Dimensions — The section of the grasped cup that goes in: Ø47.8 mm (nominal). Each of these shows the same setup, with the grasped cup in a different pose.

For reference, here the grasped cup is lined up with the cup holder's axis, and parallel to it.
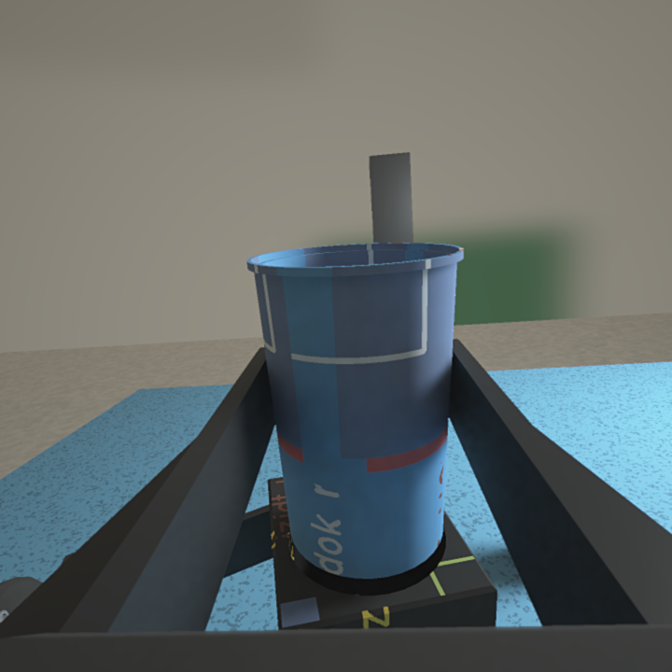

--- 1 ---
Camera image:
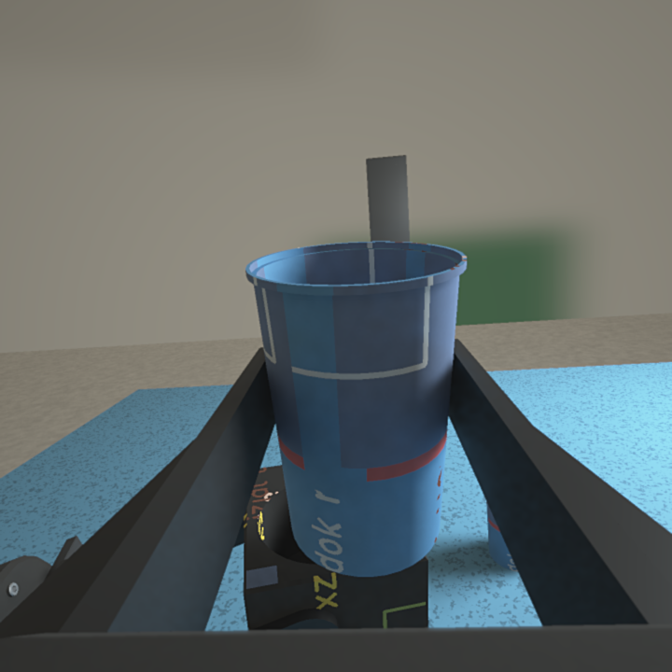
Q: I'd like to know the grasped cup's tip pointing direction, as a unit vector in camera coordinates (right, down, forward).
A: [0.05, 0.94, 0.35]

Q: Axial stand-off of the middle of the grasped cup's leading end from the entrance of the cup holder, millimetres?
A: 13.0 mm
